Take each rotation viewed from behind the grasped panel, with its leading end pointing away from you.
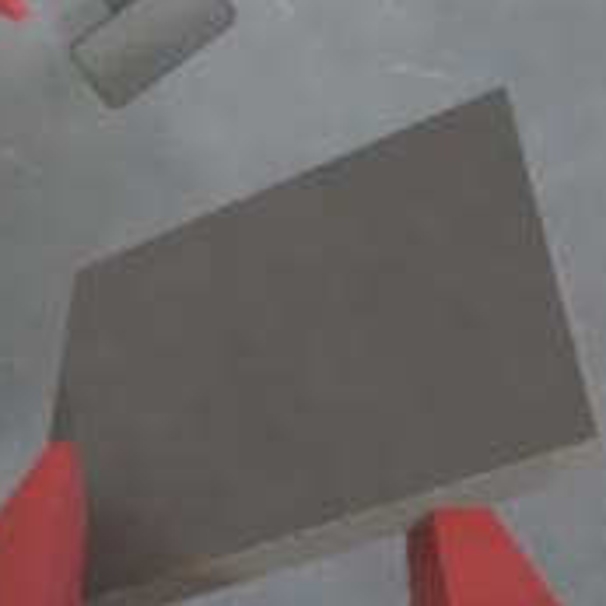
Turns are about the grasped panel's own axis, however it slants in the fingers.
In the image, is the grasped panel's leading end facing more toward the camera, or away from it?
away
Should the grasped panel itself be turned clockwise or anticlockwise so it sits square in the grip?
clockwise
